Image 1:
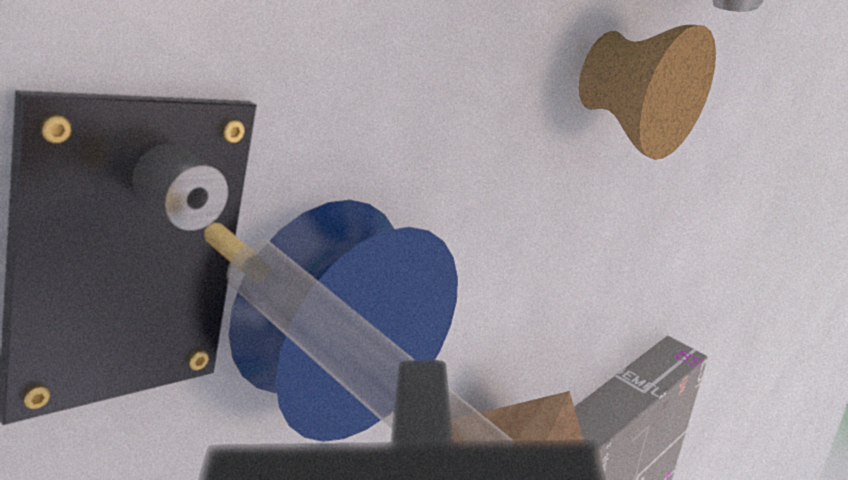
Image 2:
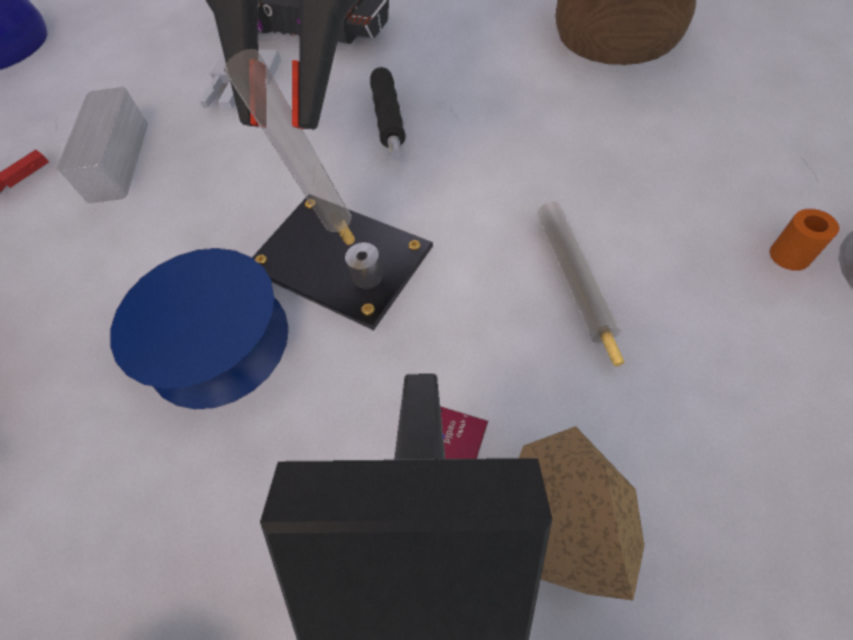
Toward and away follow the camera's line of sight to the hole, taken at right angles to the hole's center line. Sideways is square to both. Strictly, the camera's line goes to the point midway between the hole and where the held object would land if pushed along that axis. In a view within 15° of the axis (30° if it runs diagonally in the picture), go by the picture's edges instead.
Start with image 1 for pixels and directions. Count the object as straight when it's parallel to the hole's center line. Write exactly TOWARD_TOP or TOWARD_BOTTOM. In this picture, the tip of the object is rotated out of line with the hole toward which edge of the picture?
TOWARD_TOP
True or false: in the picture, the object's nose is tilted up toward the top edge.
True
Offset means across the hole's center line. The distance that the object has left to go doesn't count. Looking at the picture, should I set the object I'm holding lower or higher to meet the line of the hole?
higher
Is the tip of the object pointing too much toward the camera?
Yes
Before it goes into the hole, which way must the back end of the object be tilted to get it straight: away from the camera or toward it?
The back end must be tilted 9.6° toward the camera.
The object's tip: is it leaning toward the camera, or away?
toward
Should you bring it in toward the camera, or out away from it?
In toward the camera
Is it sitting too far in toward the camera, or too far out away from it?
Too far out away from it
